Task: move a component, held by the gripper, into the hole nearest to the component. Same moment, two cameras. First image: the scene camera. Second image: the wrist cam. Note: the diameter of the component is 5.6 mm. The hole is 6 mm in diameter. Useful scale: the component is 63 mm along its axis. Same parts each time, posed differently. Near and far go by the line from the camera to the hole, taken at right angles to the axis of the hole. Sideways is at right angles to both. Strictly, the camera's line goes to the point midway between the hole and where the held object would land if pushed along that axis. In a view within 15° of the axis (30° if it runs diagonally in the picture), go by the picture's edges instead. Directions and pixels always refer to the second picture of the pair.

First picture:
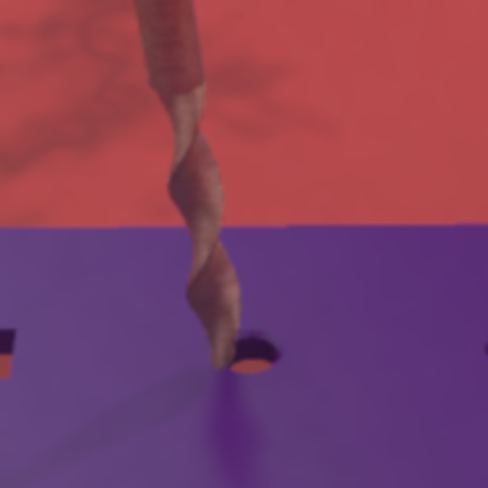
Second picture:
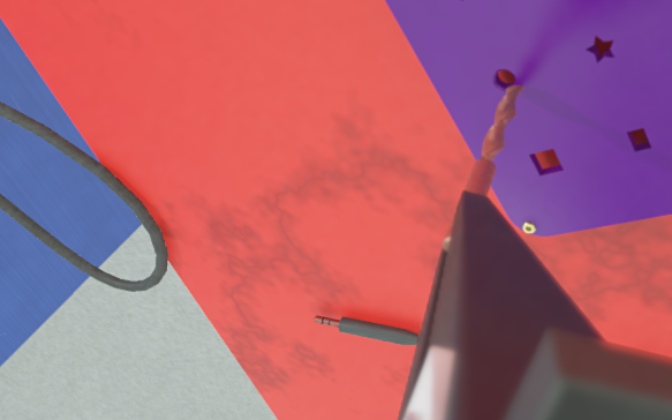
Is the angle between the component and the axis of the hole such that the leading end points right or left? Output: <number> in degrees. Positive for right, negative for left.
-3
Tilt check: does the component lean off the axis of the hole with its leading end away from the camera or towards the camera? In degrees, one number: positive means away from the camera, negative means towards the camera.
0
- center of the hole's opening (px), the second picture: [504, 80]
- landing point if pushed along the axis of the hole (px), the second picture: [517, 85]

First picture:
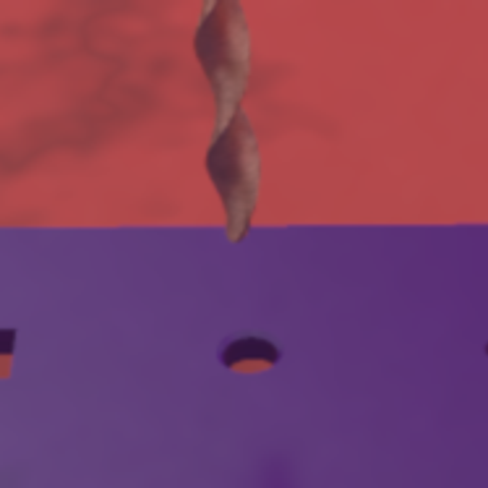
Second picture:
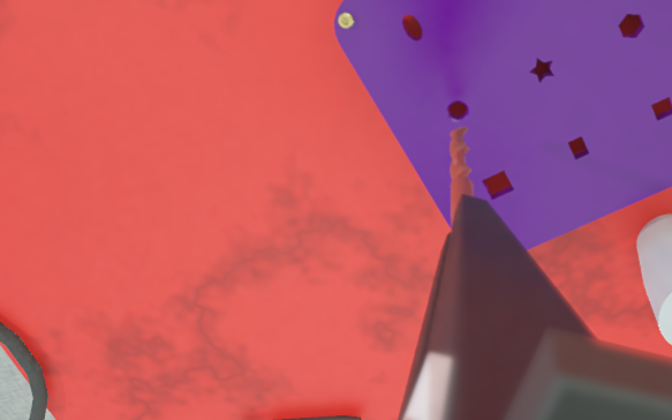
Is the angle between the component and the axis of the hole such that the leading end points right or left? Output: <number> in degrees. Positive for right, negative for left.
0
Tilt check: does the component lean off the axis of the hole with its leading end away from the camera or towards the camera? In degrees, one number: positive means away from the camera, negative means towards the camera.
0
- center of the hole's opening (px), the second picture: [457, 111]
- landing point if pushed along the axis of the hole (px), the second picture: [457, 111]

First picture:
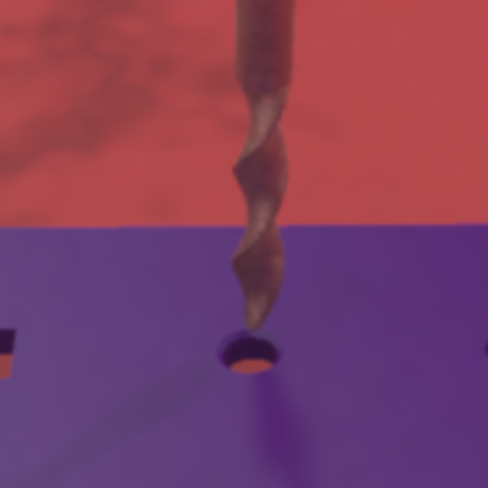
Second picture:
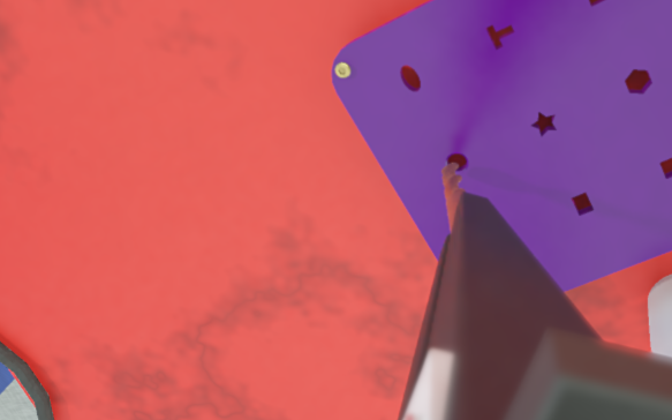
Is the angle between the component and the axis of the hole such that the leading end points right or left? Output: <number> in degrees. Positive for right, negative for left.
-5
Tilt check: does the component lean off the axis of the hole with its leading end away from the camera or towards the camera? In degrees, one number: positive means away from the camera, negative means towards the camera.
11
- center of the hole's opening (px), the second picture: [456, 163]
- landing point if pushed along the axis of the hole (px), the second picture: [450, 163]

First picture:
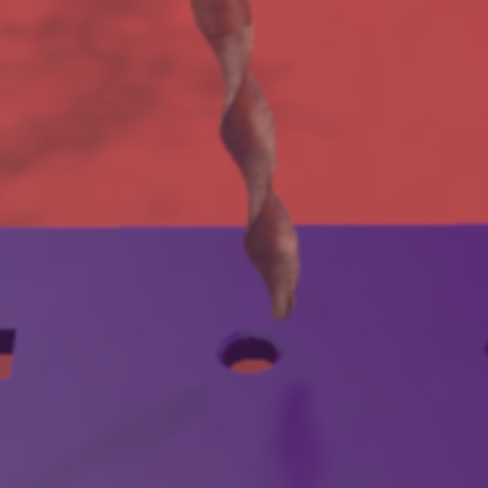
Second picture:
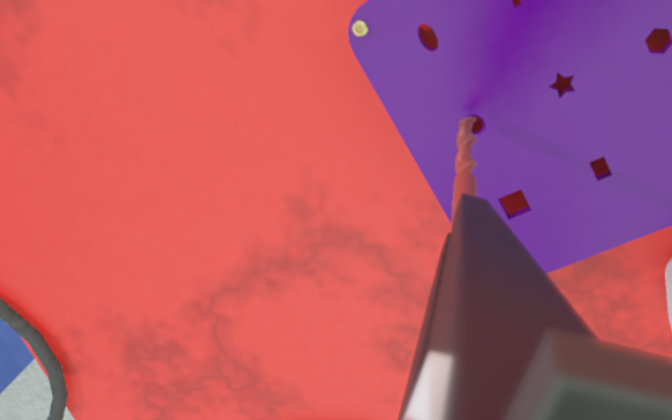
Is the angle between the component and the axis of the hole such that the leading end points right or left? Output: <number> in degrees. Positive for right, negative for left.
-4
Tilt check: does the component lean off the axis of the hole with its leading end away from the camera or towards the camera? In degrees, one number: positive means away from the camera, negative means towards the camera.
-4
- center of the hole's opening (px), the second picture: [473, 125]
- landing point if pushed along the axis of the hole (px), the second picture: [468, 113]
